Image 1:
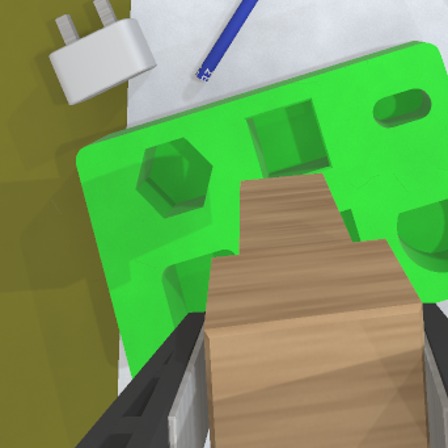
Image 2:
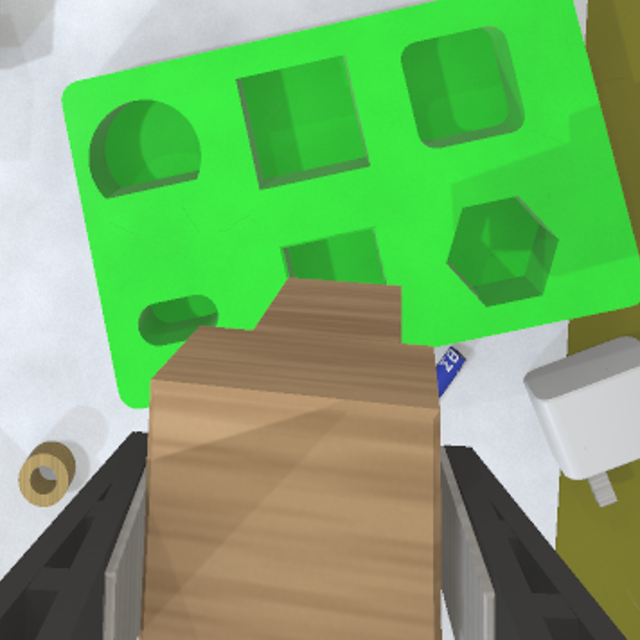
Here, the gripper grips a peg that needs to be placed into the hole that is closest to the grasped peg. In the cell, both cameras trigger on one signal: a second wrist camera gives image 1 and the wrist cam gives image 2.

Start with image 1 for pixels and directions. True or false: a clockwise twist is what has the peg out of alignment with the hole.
True

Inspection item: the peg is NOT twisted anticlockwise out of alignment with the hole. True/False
True

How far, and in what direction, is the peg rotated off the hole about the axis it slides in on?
14 degrees clockwise

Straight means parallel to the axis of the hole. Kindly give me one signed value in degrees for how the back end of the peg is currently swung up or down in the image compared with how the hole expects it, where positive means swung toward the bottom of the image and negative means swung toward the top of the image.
+4°

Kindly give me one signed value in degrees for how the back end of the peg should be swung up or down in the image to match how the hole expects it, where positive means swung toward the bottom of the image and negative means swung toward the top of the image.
-4°

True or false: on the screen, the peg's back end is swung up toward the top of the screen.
False

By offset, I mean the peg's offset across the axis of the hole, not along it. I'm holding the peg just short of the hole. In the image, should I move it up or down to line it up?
up

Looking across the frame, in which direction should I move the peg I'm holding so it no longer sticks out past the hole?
To the left.

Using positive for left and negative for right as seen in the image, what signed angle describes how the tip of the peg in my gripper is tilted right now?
8°
